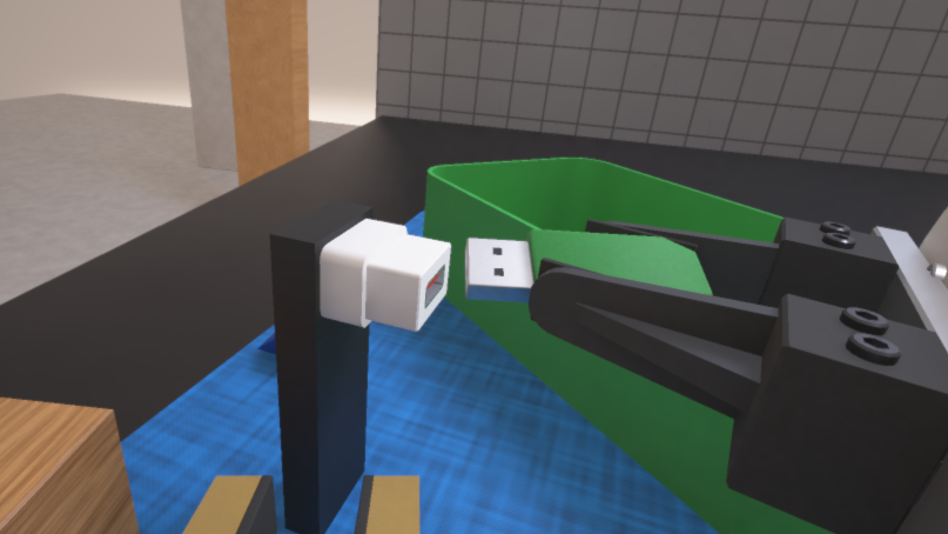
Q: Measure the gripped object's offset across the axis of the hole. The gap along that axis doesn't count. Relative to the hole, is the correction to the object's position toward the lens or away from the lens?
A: Away from the lens

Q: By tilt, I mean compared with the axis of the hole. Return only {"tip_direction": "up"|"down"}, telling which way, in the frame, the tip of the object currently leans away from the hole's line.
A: {"tip_direction": "down"}

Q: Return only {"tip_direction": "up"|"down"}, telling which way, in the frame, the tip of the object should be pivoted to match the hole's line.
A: {"tip_direction": "up"}

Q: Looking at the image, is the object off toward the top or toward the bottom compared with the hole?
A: It's off toward the top of the image.

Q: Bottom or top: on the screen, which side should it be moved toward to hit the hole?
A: bottom

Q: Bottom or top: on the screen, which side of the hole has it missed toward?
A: top

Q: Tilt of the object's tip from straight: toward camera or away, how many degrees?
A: Toward, 17°

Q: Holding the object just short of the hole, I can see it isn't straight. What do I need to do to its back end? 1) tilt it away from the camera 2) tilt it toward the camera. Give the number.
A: 2
